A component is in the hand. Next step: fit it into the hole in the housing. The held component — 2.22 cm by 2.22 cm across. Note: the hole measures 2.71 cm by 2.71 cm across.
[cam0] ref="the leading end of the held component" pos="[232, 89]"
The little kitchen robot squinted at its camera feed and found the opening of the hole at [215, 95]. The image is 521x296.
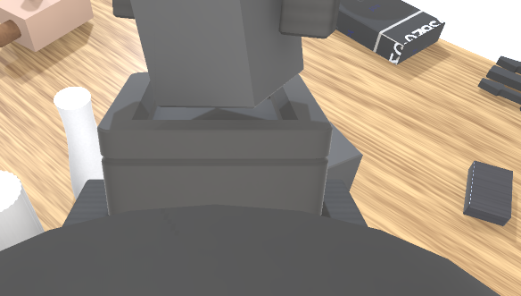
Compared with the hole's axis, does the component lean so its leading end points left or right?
right

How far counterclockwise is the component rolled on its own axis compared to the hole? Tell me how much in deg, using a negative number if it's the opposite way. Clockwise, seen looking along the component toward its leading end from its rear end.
-31.7

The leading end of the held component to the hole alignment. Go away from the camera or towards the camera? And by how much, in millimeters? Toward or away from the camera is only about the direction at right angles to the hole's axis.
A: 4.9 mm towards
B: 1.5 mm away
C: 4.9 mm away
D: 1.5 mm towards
C

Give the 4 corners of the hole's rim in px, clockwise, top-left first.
[158, 79], [271, 79], [286, 116], [143, 116]

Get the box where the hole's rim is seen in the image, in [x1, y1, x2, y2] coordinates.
[143, 79, 286, 116]

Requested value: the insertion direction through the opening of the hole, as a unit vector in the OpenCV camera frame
[0.00, 0.86, 0.51]

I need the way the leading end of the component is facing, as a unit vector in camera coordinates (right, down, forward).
[0.18, 0.85, 0.50]

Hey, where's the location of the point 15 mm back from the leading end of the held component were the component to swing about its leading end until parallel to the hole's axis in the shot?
[233, 9]

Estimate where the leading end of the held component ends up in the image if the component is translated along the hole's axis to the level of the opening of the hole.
[231, 102]
